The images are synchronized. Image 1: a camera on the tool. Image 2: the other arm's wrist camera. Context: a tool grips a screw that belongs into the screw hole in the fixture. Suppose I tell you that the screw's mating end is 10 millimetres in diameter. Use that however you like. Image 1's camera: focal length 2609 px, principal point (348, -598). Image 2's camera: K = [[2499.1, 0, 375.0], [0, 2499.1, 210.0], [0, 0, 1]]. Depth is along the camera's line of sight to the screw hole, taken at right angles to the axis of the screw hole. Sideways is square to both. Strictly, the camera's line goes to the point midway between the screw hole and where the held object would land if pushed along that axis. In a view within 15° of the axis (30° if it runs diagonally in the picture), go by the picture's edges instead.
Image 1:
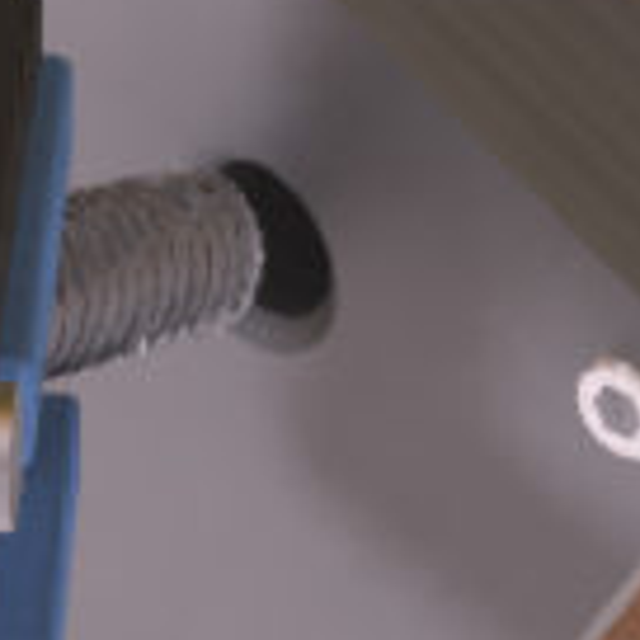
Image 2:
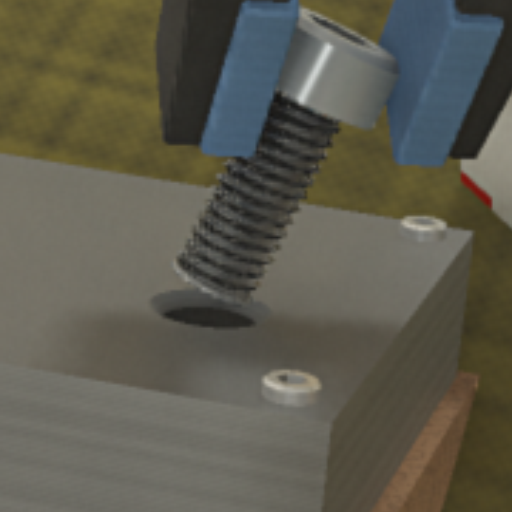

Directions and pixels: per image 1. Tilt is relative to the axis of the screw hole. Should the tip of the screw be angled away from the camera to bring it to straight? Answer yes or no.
no
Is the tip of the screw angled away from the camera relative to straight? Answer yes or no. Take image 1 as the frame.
yes
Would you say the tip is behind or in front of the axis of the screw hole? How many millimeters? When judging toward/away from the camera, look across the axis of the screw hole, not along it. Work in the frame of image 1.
1.4 mm behind
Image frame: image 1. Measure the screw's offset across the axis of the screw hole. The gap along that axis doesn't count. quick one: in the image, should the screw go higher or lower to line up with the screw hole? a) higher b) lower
b
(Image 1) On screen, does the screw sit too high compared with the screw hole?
Yes
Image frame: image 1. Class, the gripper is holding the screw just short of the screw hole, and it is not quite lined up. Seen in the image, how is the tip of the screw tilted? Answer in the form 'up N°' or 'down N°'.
down 14°
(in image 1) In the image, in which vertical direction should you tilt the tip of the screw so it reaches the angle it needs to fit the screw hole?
Up
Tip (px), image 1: (200, 248)
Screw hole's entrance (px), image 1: (249, 251)
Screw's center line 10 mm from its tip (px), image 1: (93, 273)
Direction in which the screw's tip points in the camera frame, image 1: [0.56, 0.12, 0.82]
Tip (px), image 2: (210, 285)
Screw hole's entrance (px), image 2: (210, 308)
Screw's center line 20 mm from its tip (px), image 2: (293, 124)
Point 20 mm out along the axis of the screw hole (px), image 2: (228, 129)
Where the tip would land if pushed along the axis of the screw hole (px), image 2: (208, 301)
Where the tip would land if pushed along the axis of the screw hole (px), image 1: (220, 234)
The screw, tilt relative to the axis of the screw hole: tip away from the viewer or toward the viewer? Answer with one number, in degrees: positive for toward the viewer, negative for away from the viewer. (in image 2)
4
